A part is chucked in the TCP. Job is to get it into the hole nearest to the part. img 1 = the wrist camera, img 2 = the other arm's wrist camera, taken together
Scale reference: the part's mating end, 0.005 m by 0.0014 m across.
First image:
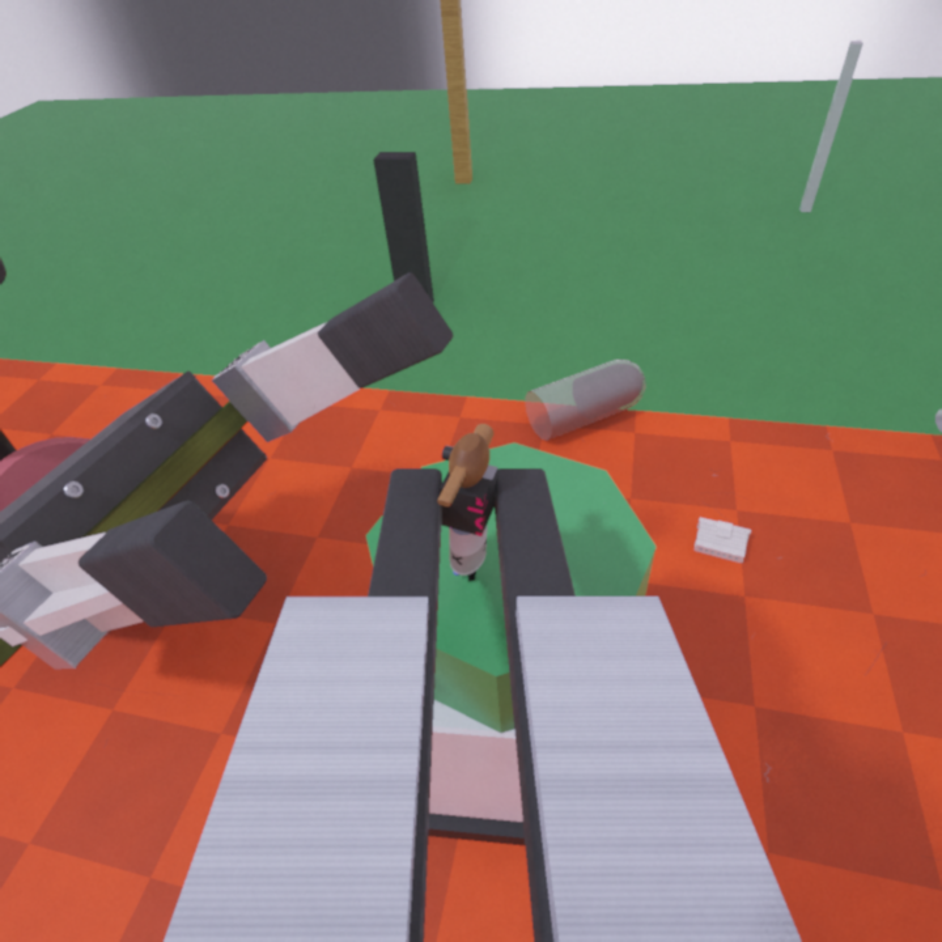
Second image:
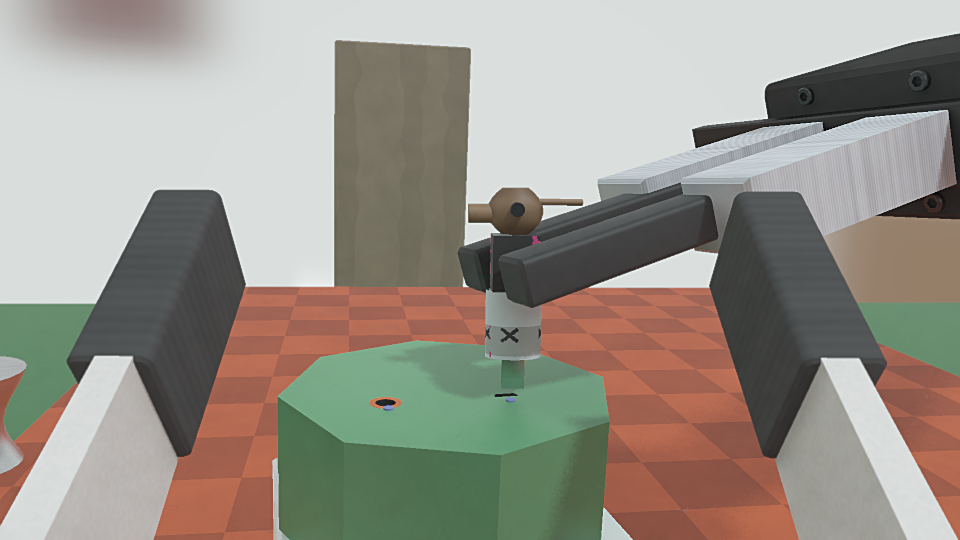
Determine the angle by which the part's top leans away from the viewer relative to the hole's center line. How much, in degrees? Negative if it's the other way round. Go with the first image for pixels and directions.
-0.8
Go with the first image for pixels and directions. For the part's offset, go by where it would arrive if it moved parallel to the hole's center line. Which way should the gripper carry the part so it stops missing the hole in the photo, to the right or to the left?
It should carry it to the right.
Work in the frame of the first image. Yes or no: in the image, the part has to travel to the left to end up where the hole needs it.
No
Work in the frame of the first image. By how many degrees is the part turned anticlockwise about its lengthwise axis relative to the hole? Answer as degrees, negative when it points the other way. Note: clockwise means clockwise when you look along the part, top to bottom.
-13.6
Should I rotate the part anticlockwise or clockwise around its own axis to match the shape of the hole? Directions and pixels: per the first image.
anticlockwise
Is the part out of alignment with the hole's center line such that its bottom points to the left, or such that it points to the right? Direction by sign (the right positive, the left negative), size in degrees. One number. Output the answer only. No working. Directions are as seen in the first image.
-4.6
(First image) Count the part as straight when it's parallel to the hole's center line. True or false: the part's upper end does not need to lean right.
true
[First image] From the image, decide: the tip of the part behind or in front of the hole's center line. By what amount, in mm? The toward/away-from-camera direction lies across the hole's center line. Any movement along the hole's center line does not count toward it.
1.0 mm in front
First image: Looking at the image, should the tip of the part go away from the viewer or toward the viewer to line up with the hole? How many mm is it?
1.0 mm away
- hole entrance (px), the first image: [472, 572]
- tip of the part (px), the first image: [467, 571]
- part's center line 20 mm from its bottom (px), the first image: [468, 518]
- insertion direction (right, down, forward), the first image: [0.08, 0.70, 0.71]
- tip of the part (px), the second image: [512, 387]
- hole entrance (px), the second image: [505, 395]
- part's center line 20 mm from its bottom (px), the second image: [513, 295]
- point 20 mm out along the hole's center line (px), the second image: [509, 304]
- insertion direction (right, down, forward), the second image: [-0.04, 0.98, 0.18]
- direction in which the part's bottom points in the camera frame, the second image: [-0.01, 0.99, 0.11]
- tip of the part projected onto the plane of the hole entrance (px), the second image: [511, 396]
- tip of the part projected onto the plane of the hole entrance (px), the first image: [468, 576]
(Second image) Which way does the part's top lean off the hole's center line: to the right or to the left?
left
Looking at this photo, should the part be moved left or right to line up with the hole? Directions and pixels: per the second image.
It should be moved left.
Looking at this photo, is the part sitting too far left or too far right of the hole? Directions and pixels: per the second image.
It's sitting too far right.
